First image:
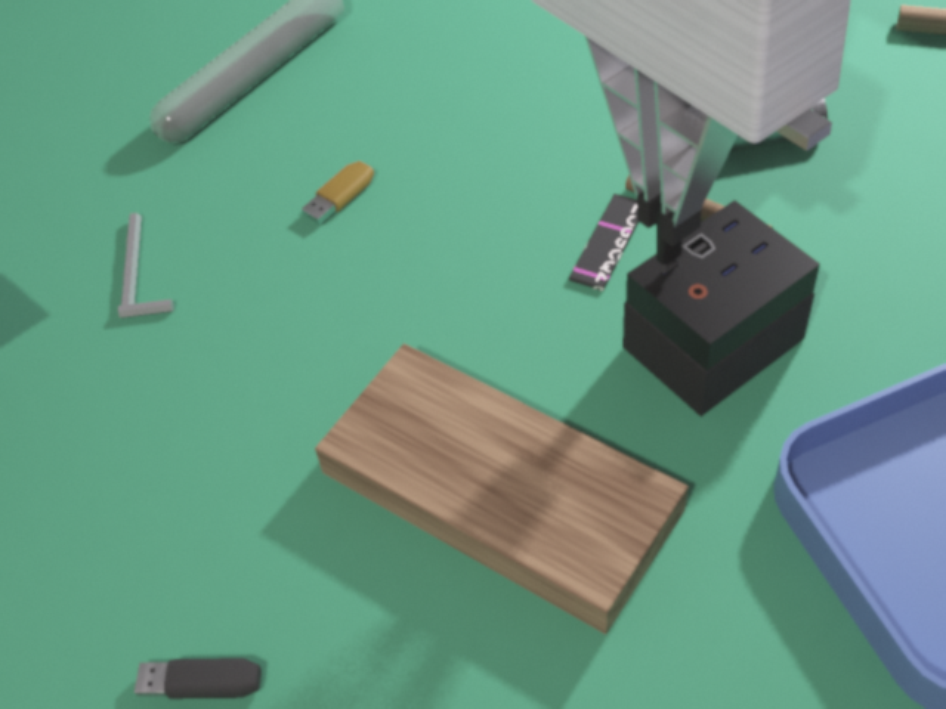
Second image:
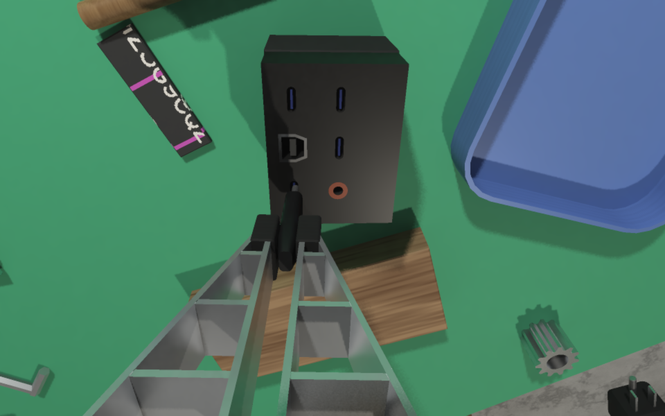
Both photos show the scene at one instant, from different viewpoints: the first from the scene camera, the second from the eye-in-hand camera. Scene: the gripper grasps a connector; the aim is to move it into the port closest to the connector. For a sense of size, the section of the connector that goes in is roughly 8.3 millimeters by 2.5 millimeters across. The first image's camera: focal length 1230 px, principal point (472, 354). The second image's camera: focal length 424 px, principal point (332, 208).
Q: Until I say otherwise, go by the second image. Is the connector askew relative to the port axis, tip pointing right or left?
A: Right
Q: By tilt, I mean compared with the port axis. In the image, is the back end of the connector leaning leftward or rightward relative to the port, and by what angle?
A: Leftward, 3°
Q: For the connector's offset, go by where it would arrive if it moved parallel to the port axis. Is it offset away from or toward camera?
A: Away
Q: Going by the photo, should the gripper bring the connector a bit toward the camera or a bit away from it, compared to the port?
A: A bit toward the camera, 0.7 mm.
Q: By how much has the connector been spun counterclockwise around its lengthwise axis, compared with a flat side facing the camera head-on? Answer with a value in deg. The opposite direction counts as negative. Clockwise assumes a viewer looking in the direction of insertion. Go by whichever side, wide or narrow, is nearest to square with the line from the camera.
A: 9
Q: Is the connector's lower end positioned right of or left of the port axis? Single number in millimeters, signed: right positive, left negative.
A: 0.6
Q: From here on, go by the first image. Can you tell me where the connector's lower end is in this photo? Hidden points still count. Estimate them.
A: (669, 267)
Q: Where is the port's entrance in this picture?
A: (669, 268)
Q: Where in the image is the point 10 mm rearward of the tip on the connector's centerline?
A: (669, 251)
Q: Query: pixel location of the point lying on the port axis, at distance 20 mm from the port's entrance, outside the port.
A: (671, 235)
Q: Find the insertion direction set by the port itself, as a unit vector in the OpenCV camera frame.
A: [0.08, 0.59, 0.80]
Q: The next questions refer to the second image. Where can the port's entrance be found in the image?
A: (294, 191)
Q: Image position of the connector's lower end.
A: (295, 194)
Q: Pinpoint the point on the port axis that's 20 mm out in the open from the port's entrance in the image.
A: (293, 219)
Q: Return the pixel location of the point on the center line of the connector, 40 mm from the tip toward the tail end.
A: (285, 260)
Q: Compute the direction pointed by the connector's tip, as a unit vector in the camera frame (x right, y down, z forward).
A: [0.00, -0.52, 0.85]
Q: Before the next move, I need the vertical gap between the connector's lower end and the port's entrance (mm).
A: 1.2 mm
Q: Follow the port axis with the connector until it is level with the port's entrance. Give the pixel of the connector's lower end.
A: (295, 192)
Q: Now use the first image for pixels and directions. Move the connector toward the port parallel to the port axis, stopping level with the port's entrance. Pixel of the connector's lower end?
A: (669, 269)
